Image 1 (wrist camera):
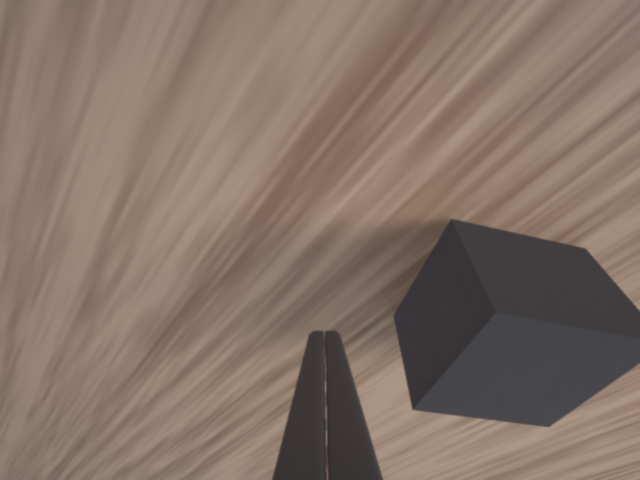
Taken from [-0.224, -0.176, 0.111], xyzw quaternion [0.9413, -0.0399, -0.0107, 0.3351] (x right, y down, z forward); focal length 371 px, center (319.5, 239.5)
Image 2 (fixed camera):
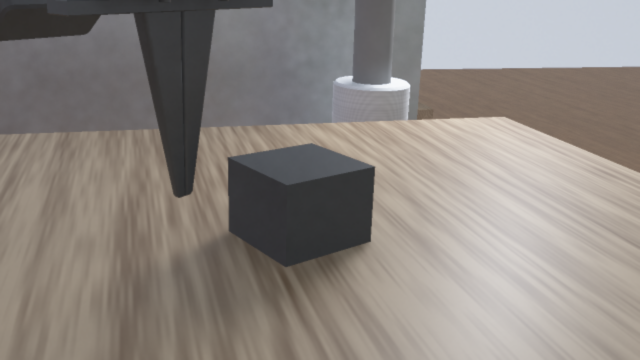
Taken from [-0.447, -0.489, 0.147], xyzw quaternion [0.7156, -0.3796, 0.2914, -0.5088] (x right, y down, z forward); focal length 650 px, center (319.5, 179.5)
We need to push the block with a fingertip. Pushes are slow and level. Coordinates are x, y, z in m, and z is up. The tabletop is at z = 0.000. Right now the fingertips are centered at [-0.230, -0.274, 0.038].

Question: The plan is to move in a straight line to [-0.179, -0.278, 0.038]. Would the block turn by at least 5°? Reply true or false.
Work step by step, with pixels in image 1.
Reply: The push goes from [324, 333] to [486, 333].
In image 1, it goes mostly right.
The center of mass is at [501, 326]. Projected to the push's height, it's at [519, 364].
The push's line passes above the center of mass.
Pushing right, above the center of mass, turns it clockwise.
Answer: true

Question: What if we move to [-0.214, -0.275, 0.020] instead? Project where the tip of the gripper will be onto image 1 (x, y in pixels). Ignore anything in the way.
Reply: [370, 290]

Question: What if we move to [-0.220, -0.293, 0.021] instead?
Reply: [353, 327]
